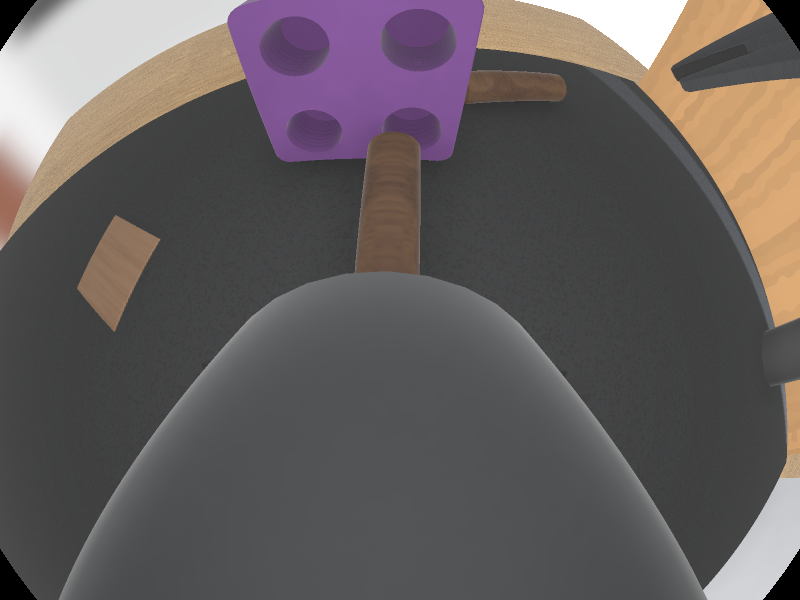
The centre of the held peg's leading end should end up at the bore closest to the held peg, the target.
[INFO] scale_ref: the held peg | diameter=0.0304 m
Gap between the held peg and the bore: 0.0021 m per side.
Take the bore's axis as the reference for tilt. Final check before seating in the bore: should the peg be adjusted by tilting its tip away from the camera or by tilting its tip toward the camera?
It should be adjusted by tilting its tip 6° away from the camera.

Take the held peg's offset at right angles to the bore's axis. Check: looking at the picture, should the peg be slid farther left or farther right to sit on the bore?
Farther right

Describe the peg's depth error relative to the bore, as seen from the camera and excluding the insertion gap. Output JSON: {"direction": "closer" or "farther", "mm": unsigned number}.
{"direction": "farther", "mm": 7}
